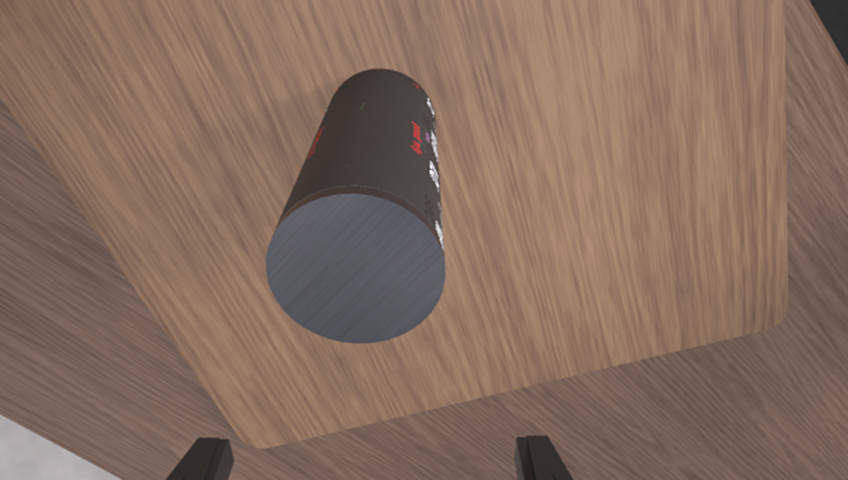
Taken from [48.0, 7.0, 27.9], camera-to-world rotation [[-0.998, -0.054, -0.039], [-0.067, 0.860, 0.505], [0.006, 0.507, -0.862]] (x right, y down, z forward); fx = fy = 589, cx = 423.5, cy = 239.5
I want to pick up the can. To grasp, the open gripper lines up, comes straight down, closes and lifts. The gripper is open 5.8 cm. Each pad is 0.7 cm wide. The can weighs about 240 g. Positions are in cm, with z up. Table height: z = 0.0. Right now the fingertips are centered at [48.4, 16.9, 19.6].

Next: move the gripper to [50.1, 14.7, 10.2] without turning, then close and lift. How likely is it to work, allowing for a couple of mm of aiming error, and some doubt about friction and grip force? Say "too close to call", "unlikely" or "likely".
unlikely

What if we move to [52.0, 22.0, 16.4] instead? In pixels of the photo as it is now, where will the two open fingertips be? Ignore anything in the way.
[154, 474] and [352, 473]

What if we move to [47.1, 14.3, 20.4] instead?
[280, 390] and [615, 388]

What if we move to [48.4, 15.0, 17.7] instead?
[248, 316] and [515, 314]

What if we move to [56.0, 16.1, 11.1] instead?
[60, 205] and [242, 204]
